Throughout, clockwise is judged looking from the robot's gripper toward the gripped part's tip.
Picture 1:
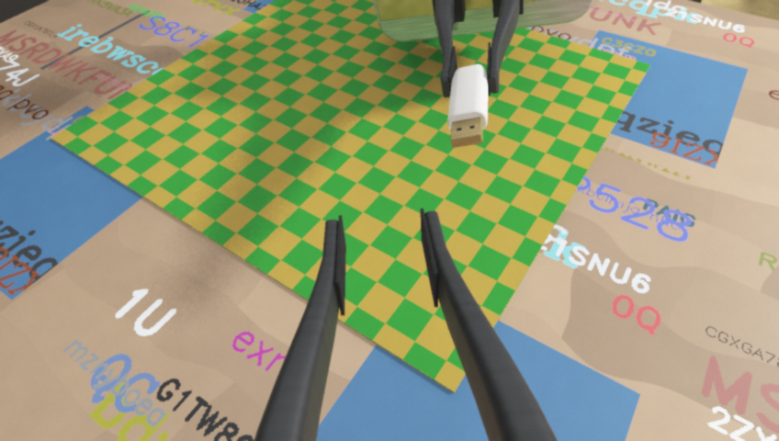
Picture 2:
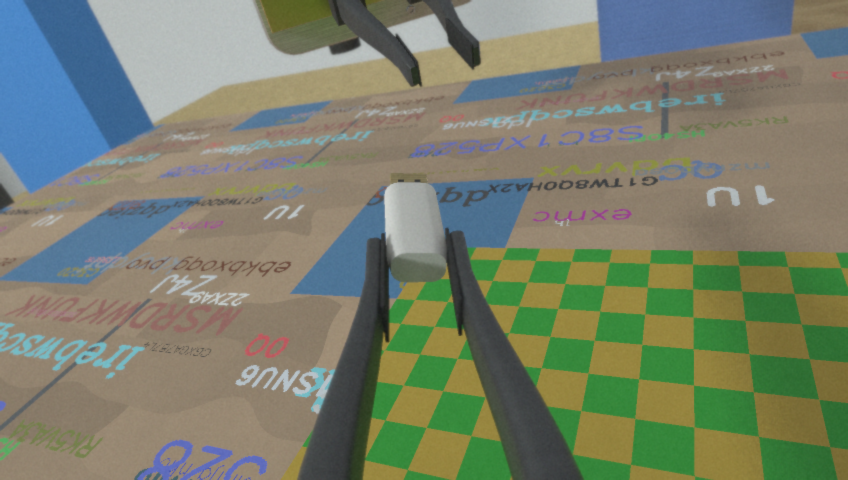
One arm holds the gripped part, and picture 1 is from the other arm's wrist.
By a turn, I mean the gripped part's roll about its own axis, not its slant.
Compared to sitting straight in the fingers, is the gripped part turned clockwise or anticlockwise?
clockwise

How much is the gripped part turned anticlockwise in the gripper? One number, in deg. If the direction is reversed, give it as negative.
-7
